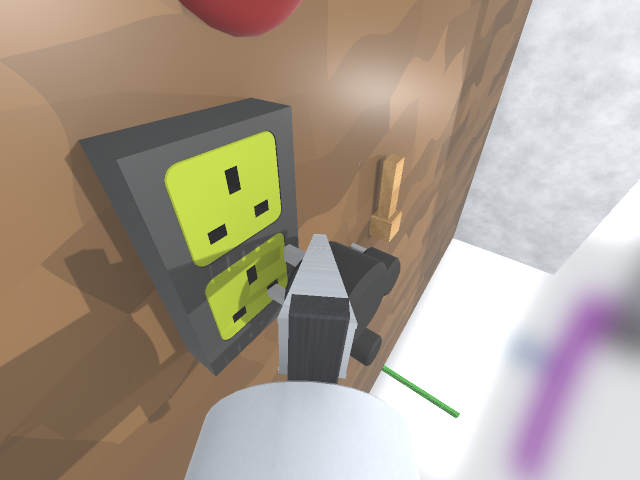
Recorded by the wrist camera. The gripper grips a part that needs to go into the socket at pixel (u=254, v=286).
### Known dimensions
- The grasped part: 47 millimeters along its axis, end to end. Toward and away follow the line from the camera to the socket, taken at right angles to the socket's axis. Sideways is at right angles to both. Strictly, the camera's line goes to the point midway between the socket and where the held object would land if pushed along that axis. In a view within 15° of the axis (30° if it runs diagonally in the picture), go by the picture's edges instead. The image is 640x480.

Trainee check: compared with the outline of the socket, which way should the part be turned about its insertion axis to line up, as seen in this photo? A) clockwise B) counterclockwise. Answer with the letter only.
B
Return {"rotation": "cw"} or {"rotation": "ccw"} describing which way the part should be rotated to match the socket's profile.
{"rotation": "ccw"}
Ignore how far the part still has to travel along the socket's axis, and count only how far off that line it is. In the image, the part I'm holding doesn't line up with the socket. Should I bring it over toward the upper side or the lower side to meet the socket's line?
lower
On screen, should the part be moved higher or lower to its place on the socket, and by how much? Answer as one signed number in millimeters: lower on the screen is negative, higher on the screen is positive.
-17 mm
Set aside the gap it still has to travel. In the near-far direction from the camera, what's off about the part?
It's too far from the camera.
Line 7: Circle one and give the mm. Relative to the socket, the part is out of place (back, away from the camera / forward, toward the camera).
Back, away from the camera, 11 mm
